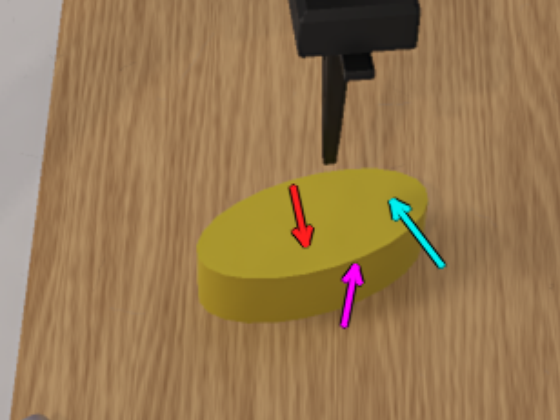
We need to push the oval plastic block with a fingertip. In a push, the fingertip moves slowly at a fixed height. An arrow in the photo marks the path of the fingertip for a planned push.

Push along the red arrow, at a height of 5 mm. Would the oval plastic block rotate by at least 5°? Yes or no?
No
